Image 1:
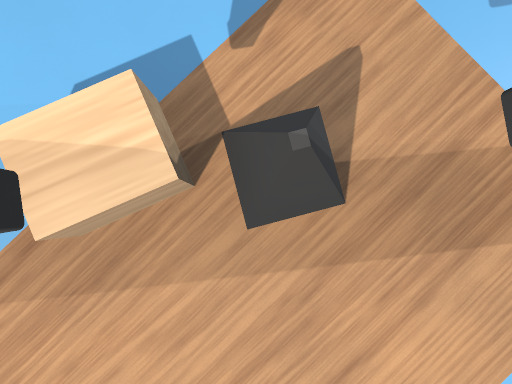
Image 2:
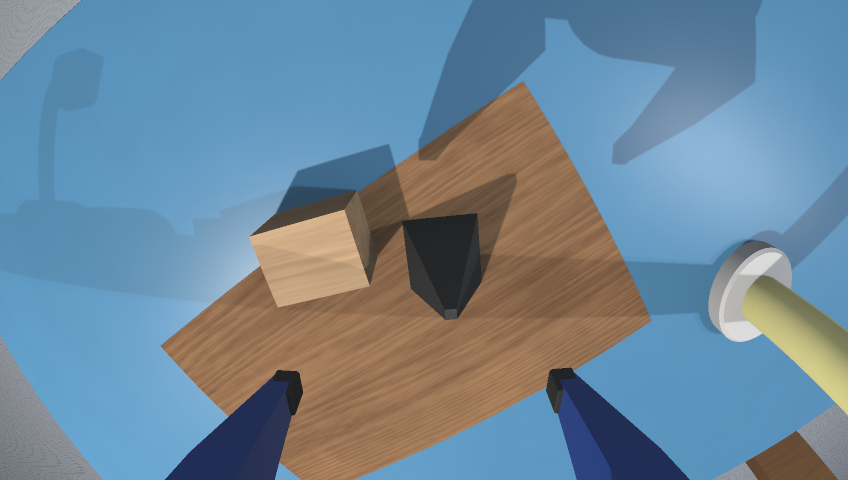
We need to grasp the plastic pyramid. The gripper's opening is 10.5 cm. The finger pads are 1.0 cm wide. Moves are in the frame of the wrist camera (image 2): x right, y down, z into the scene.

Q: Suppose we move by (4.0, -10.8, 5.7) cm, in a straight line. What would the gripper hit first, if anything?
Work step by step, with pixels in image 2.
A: Path of the gripper's tip: (424, 385) to (497, 152)
Height above the table: 13.1 cm to 4.2 cm
Nothing is in the way.
Answer: Nothing
